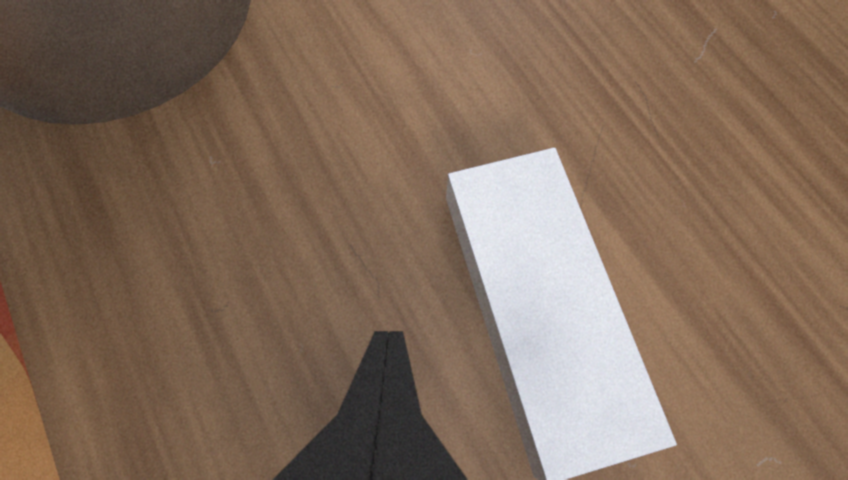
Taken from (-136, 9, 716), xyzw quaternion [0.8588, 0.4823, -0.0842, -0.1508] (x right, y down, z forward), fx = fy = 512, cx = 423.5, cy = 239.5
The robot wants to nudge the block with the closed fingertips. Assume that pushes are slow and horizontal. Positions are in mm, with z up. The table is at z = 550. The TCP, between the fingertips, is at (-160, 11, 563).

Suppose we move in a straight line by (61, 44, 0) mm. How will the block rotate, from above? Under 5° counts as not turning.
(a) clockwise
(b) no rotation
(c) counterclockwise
c

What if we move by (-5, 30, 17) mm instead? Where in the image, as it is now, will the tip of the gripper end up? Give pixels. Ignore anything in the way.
(469, 266)

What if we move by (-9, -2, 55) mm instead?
(343, 271)
